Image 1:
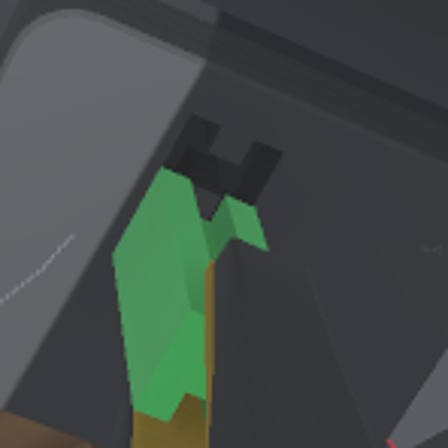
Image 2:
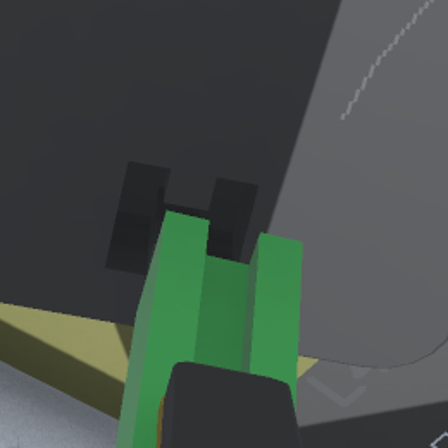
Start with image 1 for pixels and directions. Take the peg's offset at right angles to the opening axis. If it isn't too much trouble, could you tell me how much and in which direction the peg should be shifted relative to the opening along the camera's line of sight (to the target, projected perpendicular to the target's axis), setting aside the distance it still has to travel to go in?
0.9 mm toward the camera
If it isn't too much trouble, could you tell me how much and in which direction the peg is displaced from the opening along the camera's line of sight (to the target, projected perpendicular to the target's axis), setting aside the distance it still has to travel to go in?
0.9 mm away from the camera
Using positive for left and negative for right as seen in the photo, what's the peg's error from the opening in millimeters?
+4.1 mm
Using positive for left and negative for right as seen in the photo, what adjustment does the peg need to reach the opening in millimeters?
-4.1 mm
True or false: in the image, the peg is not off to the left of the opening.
False
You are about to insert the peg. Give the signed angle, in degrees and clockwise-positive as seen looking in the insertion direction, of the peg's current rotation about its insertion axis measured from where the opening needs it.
+2°
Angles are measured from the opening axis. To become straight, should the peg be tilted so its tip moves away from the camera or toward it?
It should be tilted so its tip moves toward the camera.
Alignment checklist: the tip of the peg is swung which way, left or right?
left
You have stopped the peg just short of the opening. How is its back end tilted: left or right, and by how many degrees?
Right, 4°
